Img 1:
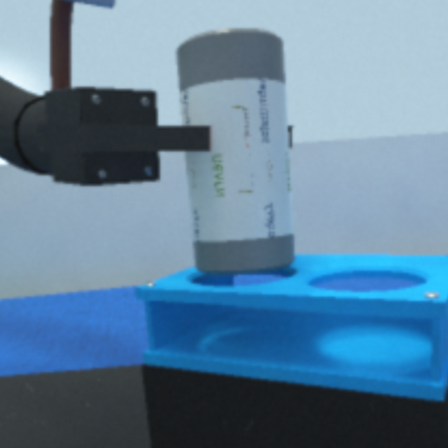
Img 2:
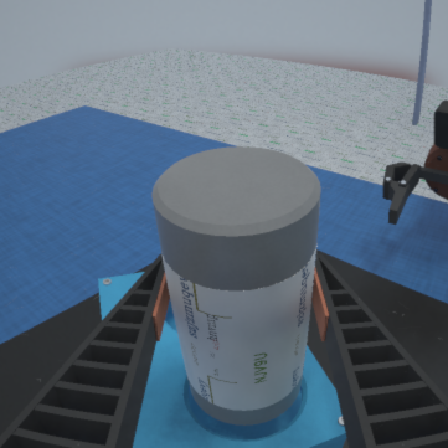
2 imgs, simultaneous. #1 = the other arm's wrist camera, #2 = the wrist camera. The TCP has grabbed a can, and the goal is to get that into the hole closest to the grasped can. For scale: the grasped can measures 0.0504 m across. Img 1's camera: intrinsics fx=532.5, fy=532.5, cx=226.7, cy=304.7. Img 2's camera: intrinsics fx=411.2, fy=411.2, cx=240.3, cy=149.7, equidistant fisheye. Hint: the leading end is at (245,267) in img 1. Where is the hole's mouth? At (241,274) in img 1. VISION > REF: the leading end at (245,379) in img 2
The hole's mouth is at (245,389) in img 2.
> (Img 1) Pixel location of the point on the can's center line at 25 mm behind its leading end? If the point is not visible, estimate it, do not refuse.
(241,217)

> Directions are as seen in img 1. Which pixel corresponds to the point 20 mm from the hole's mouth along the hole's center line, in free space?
(238,234)

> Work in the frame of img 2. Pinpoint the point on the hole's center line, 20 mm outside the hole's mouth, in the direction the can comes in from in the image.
(245,363)

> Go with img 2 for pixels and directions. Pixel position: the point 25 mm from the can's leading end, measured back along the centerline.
(243,348)

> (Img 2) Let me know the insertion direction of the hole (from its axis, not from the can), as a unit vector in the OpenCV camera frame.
[0.00, 0.92, 0.38]

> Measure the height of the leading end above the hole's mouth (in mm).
3.6

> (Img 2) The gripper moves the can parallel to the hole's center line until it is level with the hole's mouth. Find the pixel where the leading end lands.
(245,384)

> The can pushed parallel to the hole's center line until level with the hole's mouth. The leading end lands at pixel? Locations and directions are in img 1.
(245,274)

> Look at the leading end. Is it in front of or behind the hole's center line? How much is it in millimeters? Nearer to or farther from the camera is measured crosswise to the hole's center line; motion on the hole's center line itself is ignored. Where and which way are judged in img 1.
2.1 mm in front

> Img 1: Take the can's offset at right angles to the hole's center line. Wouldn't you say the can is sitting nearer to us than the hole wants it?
Yes

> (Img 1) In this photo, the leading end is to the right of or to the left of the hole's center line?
Right

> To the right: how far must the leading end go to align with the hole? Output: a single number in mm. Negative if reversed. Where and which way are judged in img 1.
-2.0

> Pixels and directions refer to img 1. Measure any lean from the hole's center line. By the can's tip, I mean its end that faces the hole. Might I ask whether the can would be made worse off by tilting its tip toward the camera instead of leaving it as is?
Yes

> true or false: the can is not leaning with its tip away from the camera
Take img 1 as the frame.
true
